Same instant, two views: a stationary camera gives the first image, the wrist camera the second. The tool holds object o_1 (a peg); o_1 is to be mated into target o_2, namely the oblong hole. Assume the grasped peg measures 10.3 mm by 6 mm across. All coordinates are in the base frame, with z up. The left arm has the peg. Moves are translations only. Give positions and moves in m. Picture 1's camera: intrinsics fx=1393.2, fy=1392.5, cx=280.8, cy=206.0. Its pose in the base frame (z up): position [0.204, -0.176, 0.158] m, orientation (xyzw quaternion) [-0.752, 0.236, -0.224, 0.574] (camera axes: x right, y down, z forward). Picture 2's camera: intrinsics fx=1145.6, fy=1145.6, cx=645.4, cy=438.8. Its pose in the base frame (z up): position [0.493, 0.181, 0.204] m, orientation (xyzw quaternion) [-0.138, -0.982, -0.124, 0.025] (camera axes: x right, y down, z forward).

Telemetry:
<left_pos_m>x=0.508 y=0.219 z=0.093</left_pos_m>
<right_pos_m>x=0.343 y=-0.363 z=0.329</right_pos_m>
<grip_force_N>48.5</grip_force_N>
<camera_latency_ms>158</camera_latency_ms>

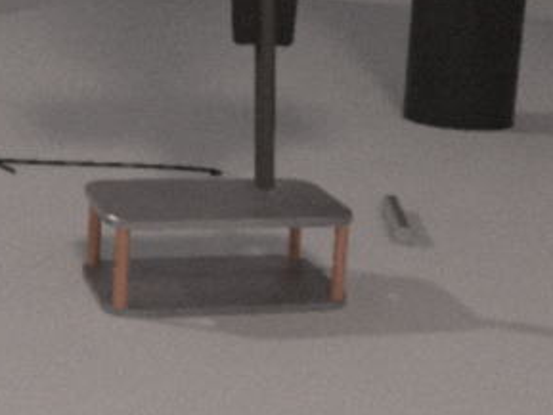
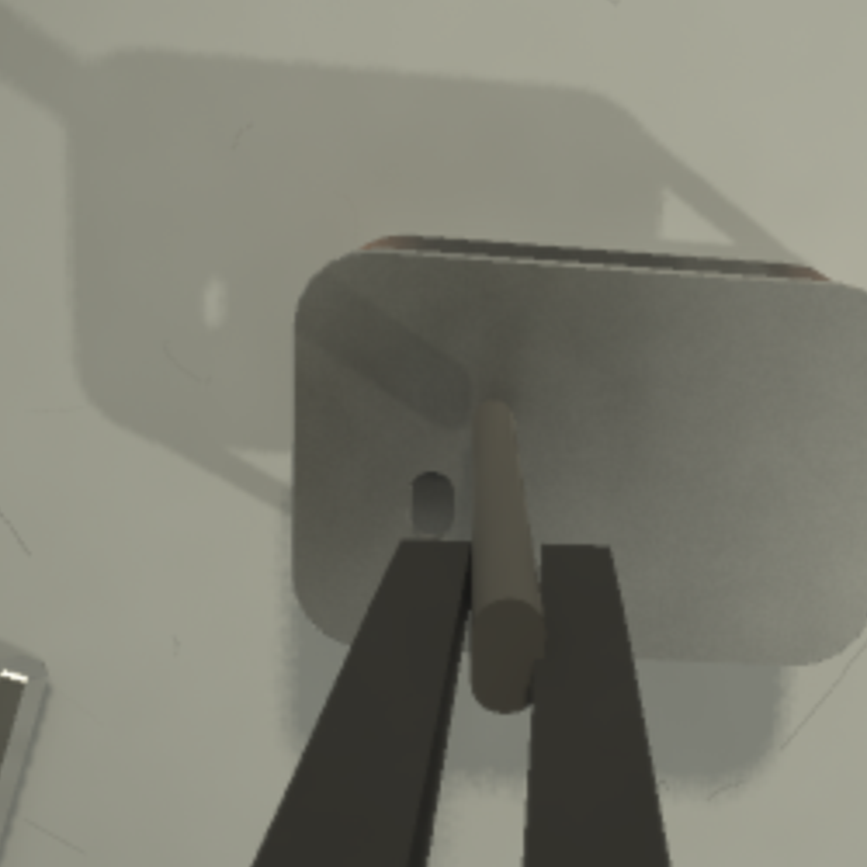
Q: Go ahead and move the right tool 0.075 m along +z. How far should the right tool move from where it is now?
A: x=0.000 y=0.000 z=0.075
